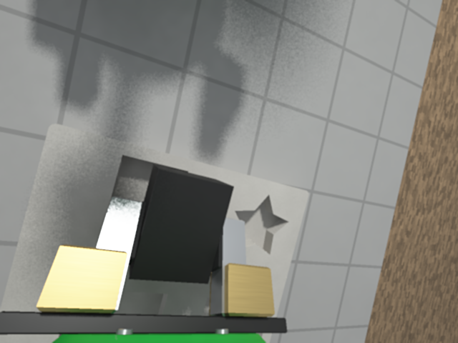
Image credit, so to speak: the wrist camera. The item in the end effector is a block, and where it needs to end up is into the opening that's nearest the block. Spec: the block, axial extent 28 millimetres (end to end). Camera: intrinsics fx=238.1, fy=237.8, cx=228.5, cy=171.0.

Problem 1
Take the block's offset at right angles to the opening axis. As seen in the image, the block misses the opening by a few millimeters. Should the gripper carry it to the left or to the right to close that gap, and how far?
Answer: To the left, 15.1 mm

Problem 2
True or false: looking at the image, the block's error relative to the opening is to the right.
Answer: True

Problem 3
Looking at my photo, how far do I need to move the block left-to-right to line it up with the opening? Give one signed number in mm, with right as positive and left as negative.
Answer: -15.1 mm

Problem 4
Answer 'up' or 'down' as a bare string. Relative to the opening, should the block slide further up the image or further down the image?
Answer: up
